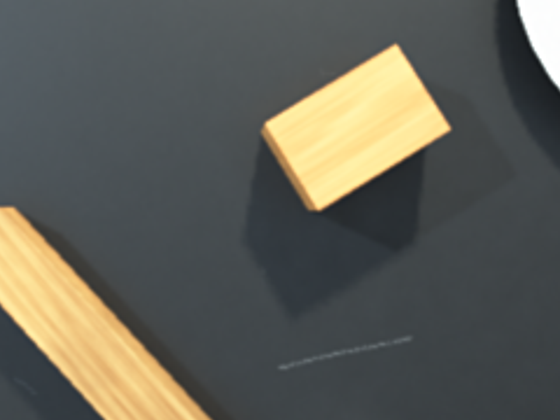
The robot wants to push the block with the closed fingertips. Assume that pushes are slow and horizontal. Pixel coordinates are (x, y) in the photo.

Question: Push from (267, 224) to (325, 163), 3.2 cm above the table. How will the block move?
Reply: It slides along with almost no turn.
